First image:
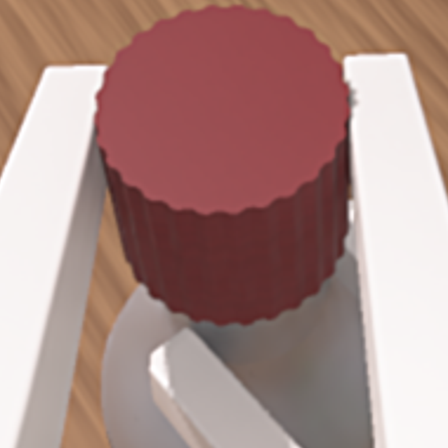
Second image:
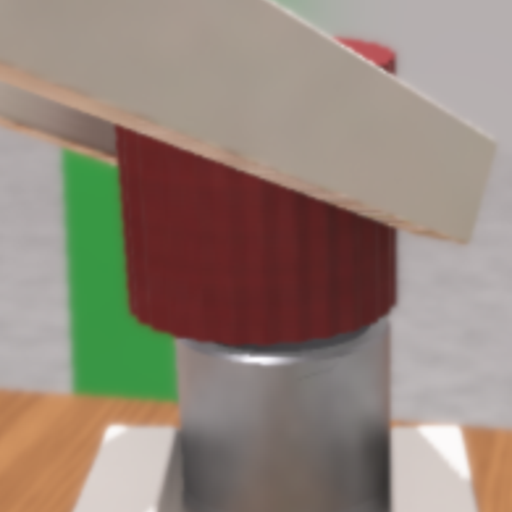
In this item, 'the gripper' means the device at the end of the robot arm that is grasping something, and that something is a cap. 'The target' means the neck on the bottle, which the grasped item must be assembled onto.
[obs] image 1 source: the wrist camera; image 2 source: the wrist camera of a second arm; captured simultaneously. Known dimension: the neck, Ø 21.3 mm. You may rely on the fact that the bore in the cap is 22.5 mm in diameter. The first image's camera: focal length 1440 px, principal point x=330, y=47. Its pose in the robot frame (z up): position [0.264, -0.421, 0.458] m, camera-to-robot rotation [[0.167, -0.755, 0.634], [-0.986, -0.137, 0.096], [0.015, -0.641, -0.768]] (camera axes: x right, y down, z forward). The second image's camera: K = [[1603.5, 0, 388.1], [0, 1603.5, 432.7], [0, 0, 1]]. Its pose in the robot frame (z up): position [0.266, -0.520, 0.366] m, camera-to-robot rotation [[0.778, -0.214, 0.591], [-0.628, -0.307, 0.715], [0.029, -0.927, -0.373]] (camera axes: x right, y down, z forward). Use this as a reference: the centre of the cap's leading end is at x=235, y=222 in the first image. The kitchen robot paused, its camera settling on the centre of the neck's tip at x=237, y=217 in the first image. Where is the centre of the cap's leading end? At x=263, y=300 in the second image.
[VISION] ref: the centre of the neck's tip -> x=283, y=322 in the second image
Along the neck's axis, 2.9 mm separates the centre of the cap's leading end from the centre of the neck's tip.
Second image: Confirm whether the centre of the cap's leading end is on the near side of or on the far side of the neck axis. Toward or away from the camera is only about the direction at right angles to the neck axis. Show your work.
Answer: The second image: leading end at x=263, y=300, neck at x=283, y=322
The first image: leading end at x=235, y=222, neck at x=237, y=217
Let g be the gap along the axis, d the offset away from the second image's camera, and s the offset to the right in the second image
s ≈ -1.8 mm
In the second image it looks 2.2 mm out along the axis: 0.95 g + 0.31 d = 2.2
In the first image it looks -0.3 mm across the axis (right is positive): -0.62 d + 0.78 s = -0.3
Solving: g = 2.9 mm, d = -1.8 mm
So: Near side
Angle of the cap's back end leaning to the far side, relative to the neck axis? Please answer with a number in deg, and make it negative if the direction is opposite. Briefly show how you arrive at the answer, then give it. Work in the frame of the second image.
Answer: Leading end at x=263, y=300
10 mm back along its center line: x=259, y=199
If it were straight, that would be at x=260, y=199
The difference has a component of 0.2 px to the near side
At about 2.57 px/mm, that's 0.2 / 2.57 = 0.1 mm
Its back end leans asin(0.1 / 10) = 1° that way, so its leading end points to the far side
So: -1
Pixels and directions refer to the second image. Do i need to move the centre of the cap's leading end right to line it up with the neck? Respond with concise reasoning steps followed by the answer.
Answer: Leading end at x=263, y=300, neck at x=283, y=322
Gap along the axis ≈ 2.9 mm
Pushed straight on, it lands at x=264, y=328
Its miss has a component of 18.5 px left
Scale that way ≈ 10.23 px/mm
Offset = 18.5 / 10.23 = 1.8 mm
So: Yes
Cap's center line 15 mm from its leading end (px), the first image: x=227, y=149
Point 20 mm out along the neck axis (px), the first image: x=227, y=117
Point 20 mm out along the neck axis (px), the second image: x=277, y=119
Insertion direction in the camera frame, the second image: [0.00, 0.93, 0.38]
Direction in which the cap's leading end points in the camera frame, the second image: [0.01, 0.92, 0.39]
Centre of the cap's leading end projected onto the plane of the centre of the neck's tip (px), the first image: x=236, y=236
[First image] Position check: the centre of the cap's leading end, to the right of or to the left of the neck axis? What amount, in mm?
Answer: Left, 0.3 mm
